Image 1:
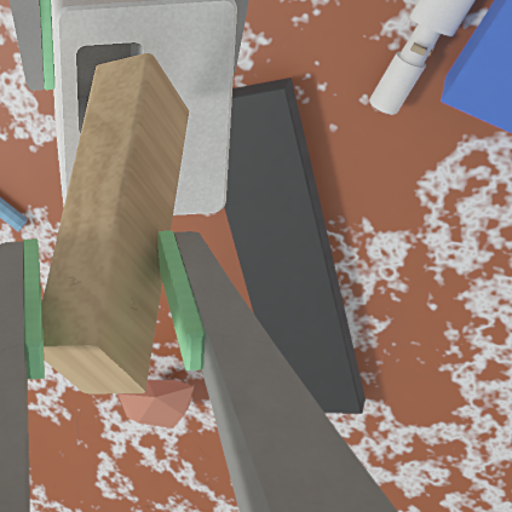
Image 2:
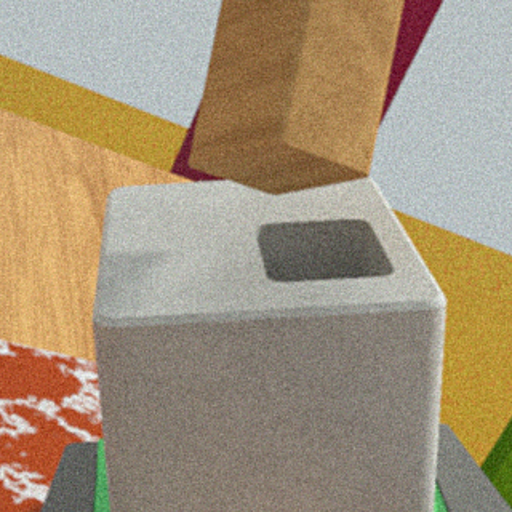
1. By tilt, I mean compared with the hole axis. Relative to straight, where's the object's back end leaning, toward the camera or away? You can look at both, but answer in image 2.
It's leaning away from the camera.
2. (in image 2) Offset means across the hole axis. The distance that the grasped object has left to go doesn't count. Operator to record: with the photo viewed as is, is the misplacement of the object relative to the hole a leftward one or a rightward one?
Leftward
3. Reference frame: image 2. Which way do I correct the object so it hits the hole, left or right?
right
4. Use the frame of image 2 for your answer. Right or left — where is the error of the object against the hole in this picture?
Left
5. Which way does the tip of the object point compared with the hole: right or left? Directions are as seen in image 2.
Left
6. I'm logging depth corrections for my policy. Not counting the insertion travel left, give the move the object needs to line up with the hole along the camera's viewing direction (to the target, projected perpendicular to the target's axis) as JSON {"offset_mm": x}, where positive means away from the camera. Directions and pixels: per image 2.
{"offset_mm": 3.9}
